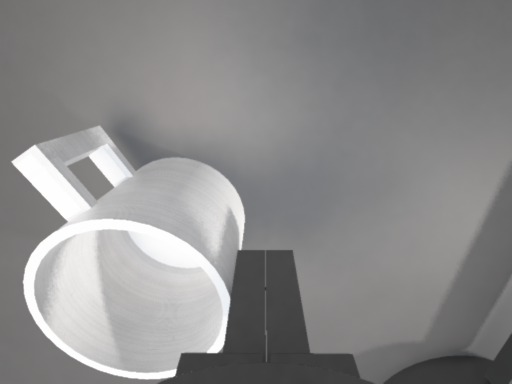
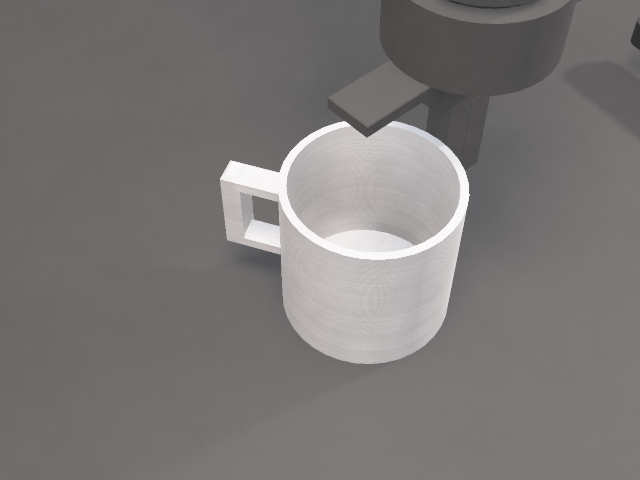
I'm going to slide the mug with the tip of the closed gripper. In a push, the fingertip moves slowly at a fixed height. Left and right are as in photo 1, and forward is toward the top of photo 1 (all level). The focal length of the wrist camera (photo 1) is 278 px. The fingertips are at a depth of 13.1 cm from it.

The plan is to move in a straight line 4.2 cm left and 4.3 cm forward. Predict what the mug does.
It slides, and turns counterclockwise by about 40° (seen from above).

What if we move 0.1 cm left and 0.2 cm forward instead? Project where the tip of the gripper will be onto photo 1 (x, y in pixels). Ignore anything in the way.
[263, 255]

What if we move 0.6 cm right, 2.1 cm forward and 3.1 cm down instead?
[277, 192]

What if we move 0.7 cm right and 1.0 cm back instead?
[280, 276]
